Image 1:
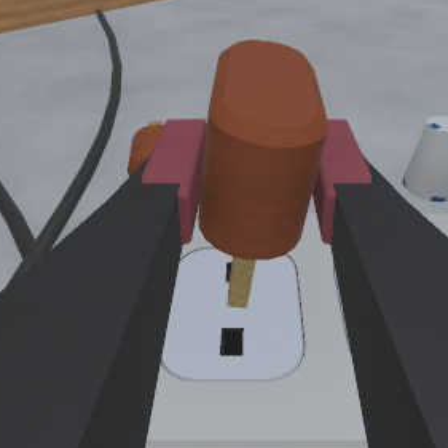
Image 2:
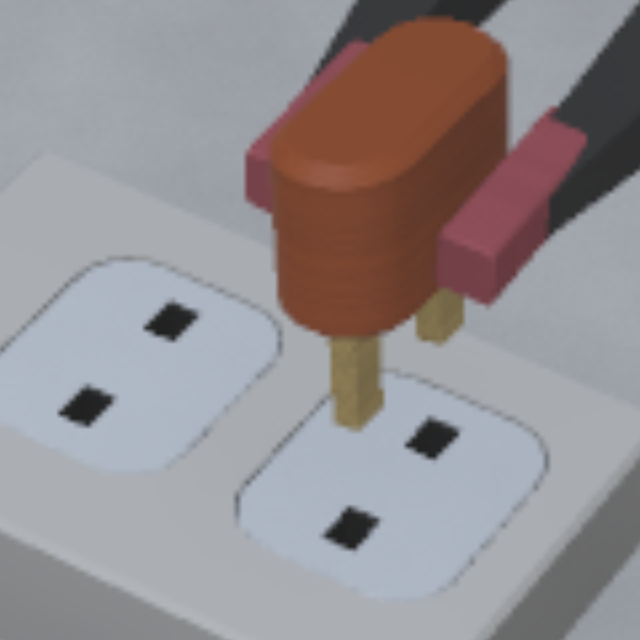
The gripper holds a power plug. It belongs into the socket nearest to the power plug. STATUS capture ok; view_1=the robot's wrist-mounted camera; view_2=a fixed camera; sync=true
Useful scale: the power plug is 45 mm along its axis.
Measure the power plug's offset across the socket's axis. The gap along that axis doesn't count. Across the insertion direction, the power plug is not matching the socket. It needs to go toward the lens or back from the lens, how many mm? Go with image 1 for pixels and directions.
Back from the lens, 2.4 mm.
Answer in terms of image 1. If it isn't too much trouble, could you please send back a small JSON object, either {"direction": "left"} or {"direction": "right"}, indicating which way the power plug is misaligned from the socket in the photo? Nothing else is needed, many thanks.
{"direction": "right"}
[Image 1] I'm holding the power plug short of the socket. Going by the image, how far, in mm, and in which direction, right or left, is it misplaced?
1.6 mm, right
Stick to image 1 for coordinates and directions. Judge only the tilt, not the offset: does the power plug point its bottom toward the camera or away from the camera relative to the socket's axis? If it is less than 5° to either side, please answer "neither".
neither
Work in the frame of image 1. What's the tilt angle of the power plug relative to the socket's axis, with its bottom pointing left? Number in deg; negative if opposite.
+8
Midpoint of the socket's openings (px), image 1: (233, 303)
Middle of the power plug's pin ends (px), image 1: (239, 258)
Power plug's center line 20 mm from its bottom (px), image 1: (250, 188)
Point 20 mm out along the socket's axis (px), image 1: (231, 242)
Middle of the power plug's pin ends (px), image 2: (400, 374)
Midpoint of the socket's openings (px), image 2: (392, 482)
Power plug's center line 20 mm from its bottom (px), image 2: (395, 252)
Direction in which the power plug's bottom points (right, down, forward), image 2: [0.08, 0.76, 0.65]
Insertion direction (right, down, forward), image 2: [-0.02, 0.69, 0.72]
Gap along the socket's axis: 17.4 mm
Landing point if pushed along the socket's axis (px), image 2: (390, 468)
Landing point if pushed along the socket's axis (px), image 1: (240, 311)
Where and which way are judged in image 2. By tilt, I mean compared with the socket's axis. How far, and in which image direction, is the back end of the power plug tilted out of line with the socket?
6° to the left
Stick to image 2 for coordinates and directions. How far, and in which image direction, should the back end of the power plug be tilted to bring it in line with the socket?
6° to the right
